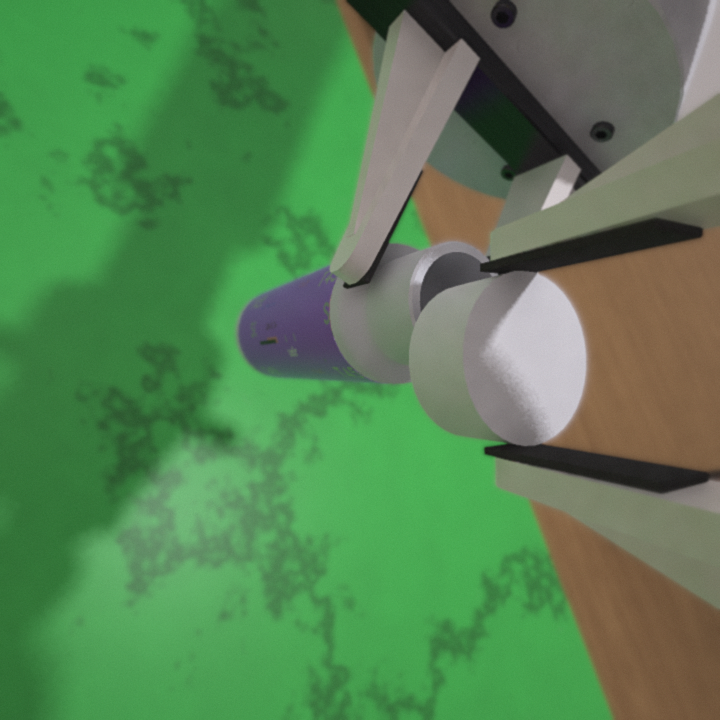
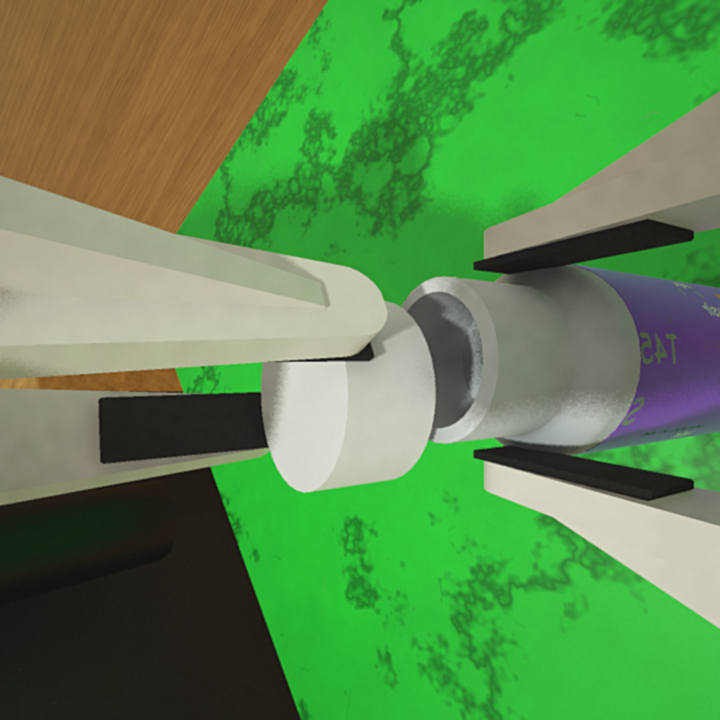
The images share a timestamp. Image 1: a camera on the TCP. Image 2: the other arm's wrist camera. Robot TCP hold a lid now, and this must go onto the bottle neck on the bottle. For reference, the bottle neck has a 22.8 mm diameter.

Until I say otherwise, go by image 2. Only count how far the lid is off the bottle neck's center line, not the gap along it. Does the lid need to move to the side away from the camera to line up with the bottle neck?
No
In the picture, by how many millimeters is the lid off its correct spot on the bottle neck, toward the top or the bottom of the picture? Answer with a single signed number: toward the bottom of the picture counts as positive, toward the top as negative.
+4 mm
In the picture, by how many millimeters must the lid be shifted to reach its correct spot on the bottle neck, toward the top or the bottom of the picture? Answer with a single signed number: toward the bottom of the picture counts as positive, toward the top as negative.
-4 mm
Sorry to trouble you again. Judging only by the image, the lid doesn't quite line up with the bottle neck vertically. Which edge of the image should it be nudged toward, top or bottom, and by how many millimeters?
Top, 4 mm
